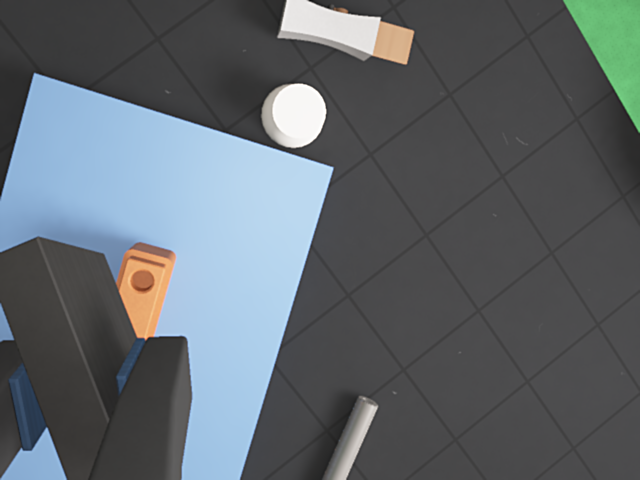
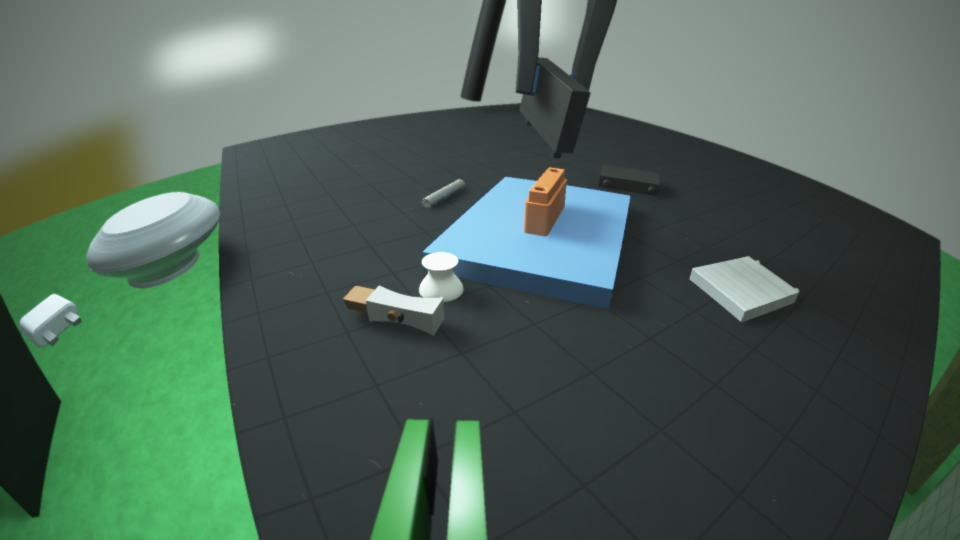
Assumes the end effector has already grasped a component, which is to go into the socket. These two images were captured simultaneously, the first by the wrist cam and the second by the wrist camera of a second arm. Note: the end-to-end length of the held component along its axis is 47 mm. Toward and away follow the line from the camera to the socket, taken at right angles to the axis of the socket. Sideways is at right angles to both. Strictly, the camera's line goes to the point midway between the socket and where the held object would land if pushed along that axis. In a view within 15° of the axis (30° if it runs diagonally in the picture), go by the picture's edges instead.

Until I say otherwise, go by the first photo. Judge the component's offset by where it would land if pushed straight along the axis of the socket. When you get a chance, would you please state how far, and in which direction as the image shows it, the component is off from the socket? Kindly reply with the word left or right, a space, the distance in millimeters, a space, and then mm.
right 3.9 mm

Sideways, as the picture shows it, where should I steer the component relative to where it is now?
Further left

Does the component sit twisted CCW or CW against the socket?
It sits twisted 39° CCW.

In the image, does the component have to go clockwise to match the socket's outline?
Yes.

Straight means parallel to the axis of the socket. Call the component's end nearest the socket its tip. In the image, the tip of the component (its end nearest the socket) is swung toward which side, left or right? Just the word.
right

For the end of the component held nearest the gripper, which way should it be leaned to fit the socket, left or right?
right

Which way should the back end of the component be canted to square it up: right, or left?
It should be canted right.

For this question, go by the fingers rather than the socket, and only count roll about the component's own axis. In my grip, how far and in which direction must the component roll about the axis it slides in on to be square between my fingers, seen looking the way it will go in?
22° clockwise

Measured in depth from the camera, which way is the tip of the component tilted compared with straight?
Away from the camera

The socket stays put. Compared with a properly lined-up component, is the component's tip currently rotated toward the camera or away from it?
The tip is rotated 8° away from the camera.

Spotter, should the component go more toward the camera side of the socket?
No

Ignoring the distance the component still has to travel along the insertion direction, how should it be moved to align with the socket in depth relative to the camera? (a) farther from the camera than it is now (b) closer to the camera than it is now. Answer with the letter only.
a
